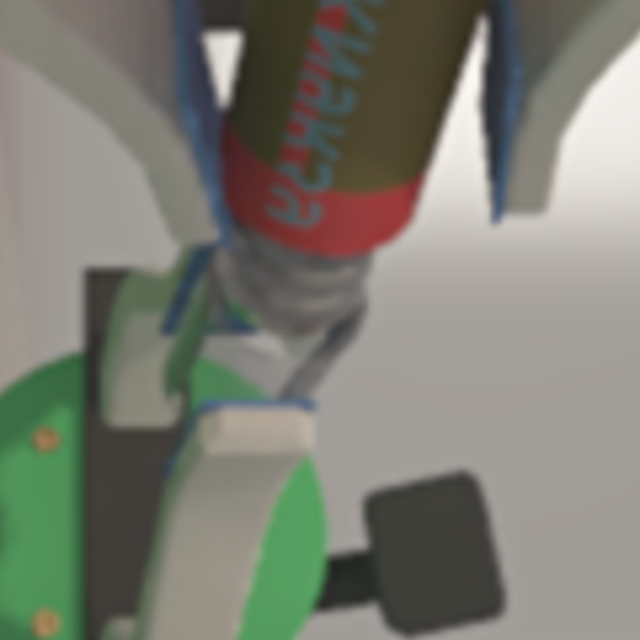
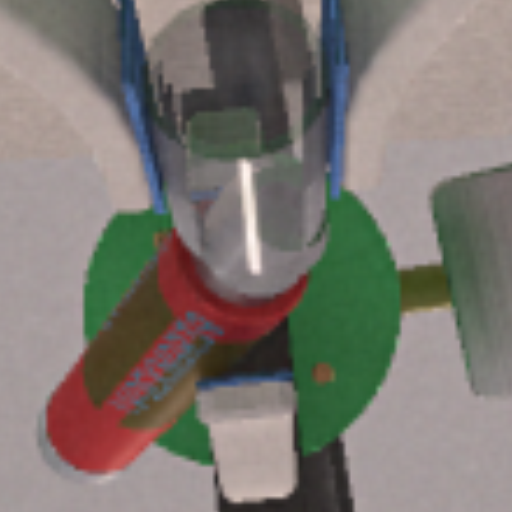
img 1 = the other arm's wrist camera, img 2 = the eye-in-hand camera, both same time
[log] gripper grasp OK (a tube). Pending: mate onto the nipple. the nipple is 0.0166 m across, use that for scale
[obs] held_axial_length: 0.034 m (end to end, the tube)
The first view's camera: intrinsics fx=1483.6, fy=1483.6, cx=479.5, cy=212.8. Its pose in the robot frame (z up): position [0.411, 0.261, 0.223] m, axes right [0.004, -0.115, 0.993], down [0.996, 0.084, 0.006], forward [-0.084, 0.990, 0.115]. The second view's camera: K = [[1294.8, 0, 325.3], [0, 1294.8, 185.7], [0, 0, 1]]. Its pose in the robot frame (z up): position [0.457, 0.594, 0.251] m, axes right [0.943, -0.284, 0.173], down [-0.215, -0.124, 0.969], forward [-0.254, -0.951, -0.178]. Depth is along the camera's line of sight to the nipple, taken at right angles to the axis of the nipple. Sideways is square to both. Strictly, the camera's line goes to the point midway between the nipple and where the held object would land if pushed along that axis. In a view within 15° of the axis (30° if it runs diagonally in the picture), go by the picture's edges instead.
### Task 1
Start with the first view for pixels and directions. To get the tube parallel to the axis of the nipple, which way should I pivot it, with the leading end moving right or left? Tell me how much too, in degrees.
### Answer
6 degrees left

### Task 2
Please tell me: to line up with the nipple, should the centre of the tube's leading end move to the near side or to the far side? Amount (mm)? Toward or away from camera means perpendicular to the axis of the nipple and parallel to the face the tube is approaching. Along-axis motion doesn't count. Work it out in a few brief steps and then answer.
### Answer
The first view: leading end at [288, 289], nipple at [284, 294]
The second view: leading end at [248, 201], nipple at [284, 208]
Let g be the gap along the axis, d the offset away from the first view's camera, and s the offset to the right in the first view
s ≈ 0.2 mm
In the first view it looks -0.7 mm out along the axis: 0.71 g - 0.71 d = -0.7
In the second view it looks -4.1 mm across the axis (right is positive): -0.47 d + 0.88 s = -4.1
Solving: g = 8.1 mm, d = 9.1 mm
=> 9.1 mm to the near side

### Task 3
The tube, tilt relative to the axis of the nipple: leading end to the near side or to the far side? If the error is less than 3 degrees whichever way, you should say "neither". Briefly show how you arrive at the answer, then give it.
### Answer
Leading end at [288, 289]
30 mm back along its center line: [239, 370]
If it were straight, that would be at [243, 446]
The difference has a component of 61.7 px to the far side
At about 5.76 px/mm, that's 61.7 / 5.76 = 10.7 mm
Its back end leans asin(10.7 / 30) = 21° that way, so its leading end points to the near side
=> near side
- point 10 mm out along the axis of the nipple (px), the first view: [267, 354]
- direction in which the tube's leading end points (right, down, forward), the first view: [0.33, -0.41, -0.85]
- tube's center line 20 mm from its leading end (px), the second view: [241, 132]
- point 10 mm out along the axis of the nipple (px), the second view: [311, 176]
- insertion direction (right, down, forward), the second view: [-0.38, 0.42, 0.82]
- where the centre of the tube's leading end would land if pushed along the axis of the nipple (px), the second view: [228, 226]
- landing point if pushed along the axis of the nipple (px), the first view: [301, 241]

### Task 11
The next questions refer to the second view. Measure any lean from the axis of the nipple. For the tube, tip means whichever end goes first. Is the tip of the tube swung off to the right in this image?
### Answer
Yes.

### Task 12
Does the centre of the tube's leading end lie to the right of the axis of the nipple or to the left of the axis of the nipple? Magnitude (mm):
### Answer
4.3 mm left
